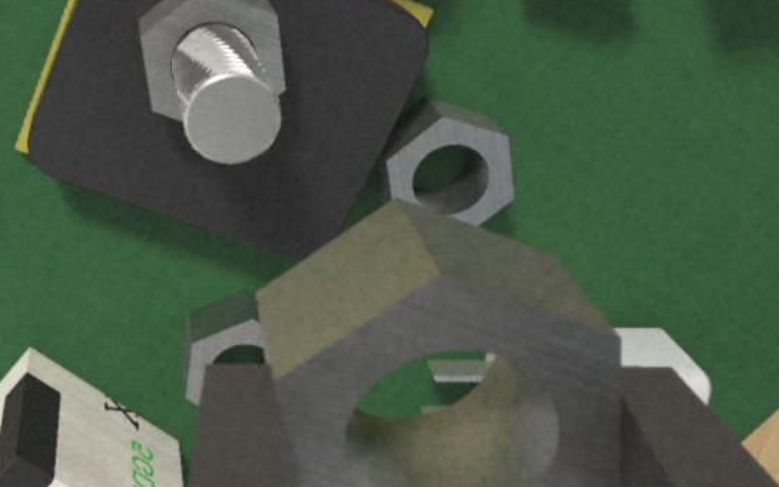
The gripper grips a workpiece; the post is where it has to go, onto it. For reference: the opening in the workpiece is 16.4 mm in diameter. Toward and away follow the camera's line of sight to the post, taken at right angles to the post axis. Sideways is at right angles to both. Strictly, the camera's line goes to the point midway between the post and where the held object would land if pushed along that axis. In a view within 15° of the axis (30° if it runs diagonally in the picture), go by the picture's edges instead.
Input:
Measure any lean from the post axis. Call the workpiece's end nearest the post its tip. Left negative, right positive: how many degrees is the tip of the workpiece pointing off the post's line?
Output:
2°

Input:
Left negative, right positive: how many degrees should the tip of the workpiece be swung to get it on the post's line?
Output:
-2°

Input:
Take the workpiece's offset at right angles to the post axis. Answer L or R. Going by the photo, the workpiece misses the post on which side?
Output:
R

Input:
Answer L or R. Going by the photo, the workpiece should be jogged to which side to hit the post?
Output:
L

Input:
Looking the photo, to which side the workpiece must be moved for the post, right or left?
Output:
Left
